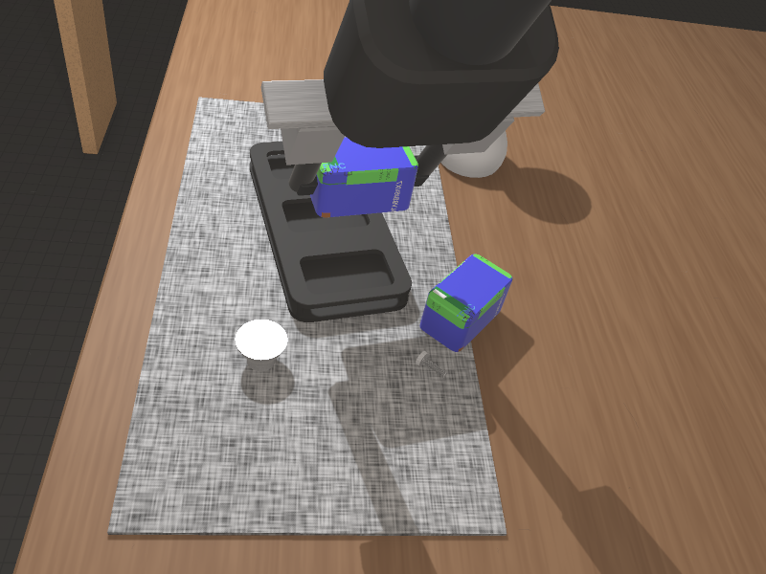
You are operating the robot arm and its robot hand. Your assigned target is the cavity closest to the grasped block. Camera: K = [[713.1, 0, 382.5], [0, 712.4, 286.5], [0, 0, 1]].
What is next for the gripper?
It's lined up and straight, so slide it straight in.

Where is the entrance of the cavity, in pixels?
(347, 270)

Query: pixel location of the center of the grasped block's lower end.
(358, 196)

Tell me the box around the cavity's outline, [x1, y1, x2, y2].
[297, 248, 396, 295]

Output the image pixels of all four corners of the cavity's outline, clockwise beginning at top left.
(297, 257), (381, 248), (396, 284), (309, 295)

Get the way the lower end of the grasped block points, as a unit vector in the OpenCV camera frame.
[-0.14, 0.68, 0.71]

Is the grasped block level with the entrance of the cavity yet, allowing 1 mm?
No

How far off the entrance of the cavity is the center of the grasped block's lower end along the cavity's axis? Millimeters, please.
62.5 mm

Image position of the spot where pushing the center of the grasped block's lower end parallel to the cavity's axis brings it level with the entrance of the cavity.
(346, 270)

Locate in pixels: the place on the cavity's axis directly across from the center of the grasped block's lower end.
(358, 197)

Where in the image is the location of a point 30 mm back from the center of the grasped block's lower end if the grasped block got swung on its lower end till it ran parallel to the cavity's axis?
(364, 155)

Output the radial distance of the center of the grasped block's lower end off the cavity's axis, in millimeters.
0.3 mm
